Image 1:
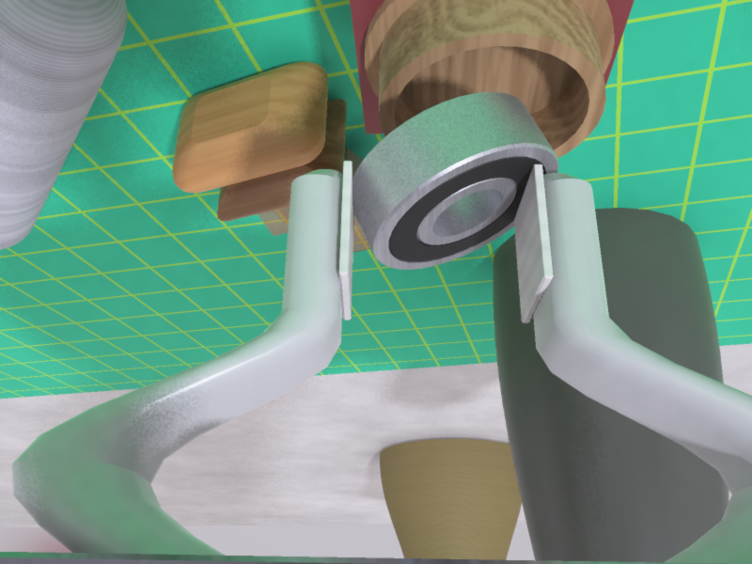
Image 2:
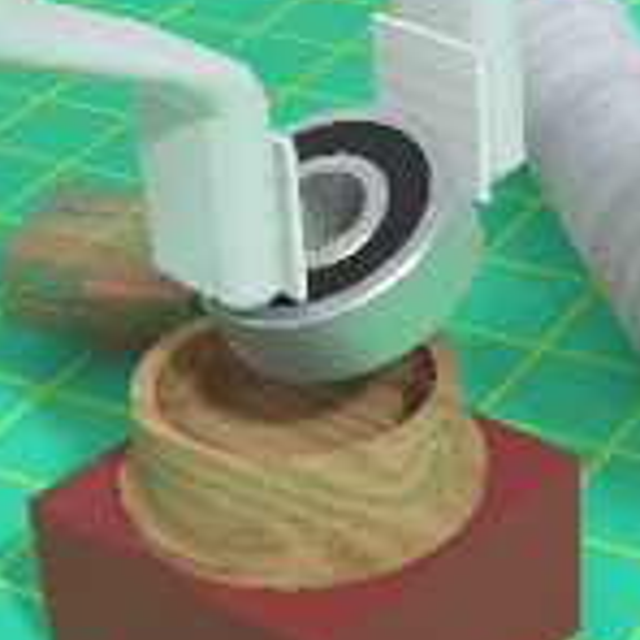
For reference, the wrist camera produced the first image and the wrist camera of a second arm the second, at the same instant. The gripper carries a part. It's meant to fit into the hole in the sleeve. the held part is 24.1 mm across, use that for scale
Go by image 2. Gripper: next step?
Tilt the part's back end 18.4° to the right and 16.1° further from the camera, pivoting on its leading end. Move the part 5 mm to the left and 4 mm nearer to the camera. Then slide it straight in.
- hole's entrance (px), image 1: (490, 114)
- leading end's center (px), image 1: (439, 163)
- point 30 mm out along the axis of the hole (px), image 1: (504, 335)
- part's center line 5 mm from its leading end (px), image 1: (457, 195)
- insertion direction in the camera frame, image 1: [0.02, -0.90, 0.43]
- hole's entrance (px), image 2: (294, 377)
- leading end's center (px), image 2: (348, 270)
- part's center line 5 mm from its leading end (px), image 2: (327, 232)
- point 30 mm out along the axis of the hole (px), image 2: (265, 55)
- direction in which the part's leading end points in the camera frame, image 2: [0.35, 0.59, 0.73]
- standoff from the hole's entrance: 8 mm
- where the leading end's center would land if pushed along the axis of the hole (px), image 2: (354, 348)
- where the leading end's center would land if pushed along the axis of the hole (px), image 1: (438, 111)
